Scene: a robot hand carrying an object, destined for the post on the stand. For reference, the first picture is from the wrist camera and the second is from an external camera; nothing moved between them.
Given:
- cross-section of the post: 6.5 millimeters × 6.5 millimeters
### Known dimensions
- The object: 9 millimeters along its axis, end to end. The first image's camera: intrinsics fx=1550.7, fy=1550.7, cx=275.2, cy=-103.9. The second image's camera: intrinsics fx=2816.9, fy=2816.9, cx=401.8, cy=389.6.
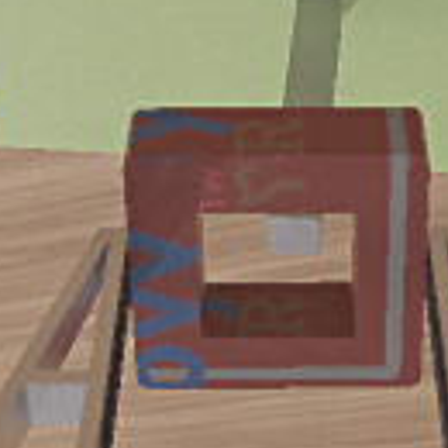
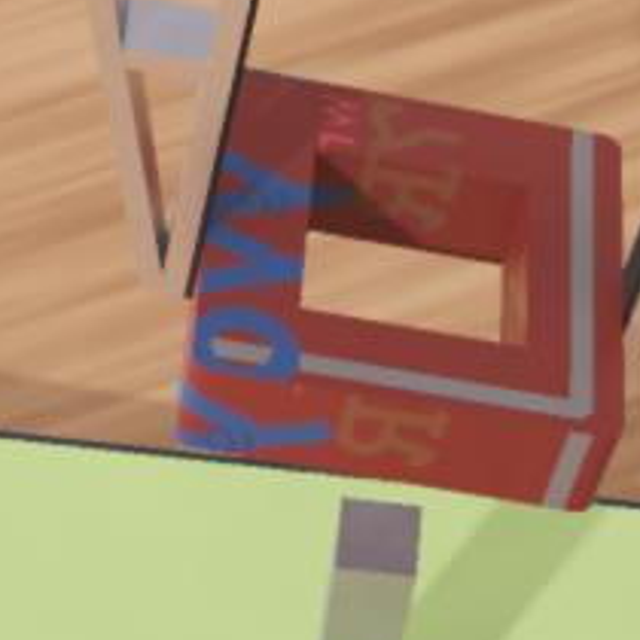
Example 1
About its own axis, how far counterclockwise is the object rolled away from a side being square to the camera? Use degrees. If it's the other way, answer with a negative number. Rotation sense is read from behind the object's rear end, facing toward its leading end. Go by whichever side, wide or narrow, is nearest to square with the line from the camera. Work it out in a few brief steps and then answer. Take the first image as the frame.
Across its leading end, its midline runs from (136, 224) to (418, 222)
Square to the camera, that would run from (136, 223) to (418, 223)
So it's rolled about 0°
=> 0
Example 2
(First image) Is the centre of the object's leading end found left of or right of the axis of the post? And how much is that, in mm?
2.1 mm left
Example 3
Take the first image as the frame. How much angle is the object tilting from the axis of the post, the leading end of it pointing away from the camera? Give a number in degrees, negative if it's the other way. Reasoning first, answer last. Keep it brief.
Leading end at (277, 223)
10 mm back along its center line: (277, 281)
If it were straight, that would be at (268, 291)
The difference has a component of 10.3 px towards the camera
At about 5.99 px/mm, that's 10.3 / 5.99 = 1.7 mm
Its rear end leans asin(1.7 / 10) = 10° that way, so its leading end points away from the camera
=> 10
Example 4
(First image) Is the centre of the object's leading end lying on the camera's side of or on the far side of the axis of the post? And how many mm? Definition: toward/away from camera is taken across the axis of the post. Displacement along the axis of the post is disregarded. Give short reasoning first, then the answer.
The first image: leading end at (277, 223), post at (293, 236)
The second image: leading end at (393, 324), post at (379, 536)
Let g be the gap along the axis, d the offset away from the first image's camera, and s the offset to the right in the first image
s ≈ -2.1 mm
In the first image it looks -1.2 mm out along the axis: 0.75 g + 0.66 d = -1.2
In the second image it looks 16.7 mm out along the axis: 0.49 g - 0.87 d = 16.7
Solving: g = 10.2 mm, d = -13.4 mm
=> 13.4 mm to the camera's side
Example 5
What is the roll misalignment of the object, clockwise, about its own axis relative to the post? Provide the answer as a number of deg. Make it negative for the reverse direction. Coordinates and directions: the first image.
0
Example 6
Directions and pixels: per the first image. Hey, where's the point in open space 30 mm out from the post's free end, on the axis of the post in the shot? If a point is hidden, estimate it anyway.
(269, 443)
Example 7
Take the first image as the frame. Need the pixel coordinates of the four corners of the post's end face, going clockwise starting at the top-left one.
(267, 216), (319, 219), (319, 255), (268, 252)
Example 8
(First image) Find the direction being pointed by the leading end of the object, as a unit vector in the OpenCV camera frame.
[0.00, -0.45, 0.89]
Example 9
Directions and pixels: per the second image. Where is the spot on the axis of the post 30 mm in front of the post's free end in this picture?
(418, 333)
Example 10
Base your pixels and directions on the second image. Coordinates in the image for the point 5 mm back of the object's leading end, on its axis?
(406, 282)
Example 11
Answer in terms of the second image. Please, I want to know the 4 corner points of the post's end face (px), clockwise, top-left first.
(341, 496), (422, 505), (416, 577), (335, 568)
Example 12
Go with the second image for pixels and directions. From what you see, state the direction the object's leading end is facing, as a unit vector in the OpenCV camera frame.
[-0.21, 0.64, 0.74]
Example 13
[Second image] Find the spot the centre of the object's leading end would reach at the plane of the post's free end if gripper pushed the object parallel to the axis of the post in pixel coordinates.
(381, 392)
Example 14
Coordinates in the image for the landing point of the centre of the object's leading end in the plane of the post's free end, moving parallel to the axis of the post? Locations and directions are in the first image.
(285, 159)
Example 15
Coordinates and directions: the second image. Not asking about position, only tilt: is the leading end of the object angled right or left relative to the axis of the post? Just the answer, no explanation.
Left
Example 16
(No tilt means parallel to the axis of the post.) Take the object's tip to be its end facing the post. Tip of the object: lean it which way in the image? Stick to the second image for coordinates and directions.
Right
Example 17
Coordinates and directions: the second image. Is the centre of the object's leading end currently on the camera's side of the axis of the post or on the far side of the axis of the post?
Far side
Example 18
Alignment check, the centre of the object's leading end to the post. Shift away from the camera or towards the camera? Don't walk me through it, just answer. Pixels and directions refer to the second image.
Towards
